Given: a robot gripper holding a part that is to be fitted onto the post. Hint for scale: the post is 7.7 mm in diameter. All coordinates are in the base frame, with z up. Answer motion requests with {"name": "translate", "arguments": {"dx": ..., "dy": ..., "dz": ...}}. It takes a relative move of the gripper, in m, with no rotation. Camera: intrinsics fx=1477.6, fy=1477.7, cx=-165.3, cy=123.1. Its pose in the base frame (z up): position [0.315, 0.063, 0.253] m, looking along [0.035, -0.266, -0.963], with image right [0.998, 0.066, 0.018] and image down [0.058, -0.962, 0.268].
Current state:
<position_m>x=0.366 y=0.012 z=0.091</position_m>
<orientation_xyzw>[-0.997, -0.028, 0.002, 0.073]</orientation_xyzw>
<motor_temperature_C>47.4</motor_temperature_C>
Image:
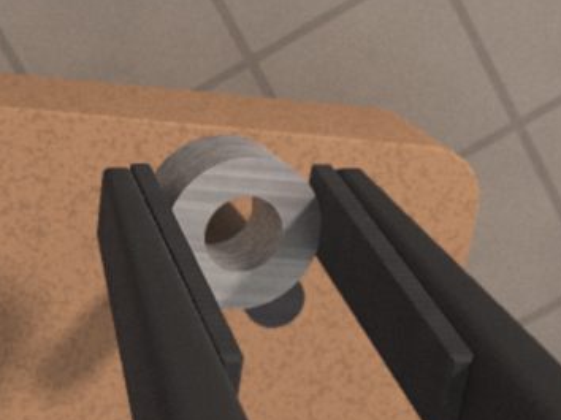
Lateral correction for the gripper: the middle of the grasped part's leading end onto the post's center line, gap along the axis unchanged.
{"name": "translate", "arguments": {"dx": 0.012, "dy": -0.014, "dz": 0.000}}
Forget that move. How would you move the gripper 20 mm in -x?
{"name": "translate", "arguments": {"dx": -0.020, "dy": 0.000, "dz": 0.000}}
